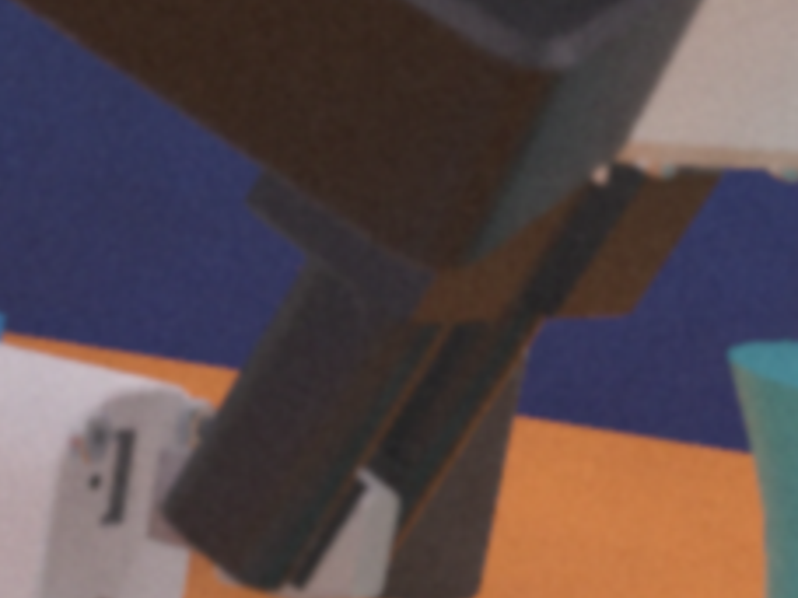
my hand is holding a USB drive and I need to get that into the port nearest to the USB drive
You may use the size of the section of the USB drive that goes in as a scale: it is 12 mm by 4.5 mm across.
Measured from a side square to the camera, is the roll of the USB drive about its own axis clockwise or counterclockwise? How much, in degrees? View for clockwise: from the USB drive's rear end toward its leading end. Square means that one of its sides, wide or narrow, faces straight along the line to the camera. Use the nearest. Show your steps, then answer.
Across its leading end, its midline runs from (153, 537) to (168, 444)
Square to the camera, that would run from (148, 537) to (174, 444)
So it's rolled about 12° counterclockwise
So: counterclockwise, 12 degrees

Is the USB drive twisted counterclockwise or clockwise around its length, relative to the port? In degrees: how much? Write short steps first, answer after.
Across its leading end, its midline runs from (153, 537) to (168, 444)
Matched to the port, that would run from (154, 537) to (168, 444)
So it's rolled about 1° clockwise
So: clockwise, 1 degree

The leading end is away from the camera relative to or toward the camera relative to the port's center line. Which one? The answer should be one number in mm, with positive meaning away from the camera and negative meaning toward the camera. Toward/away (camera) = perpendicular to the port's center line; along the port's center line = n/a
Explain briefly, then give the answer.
Leading end at (161, 490), port at (118, 477)
Gap along the axis ≈ 6.0 mm
Pushed straight in, it lands at (122, 480)
Its miss has a component of 4.1 px away from the camera
Scale that way ≈ 4.26 px/mm
Offset = 4.1 / 4.26 = 1.0 mm
So: 1.0

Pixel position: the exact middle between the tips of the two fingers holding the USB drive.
(269, 542)

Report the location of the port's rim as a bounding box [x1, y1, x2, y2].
[99, 427, 137, 528]

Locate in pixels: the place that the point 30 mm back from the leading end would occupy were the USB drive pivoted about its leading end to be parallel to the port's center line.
(371, 546)
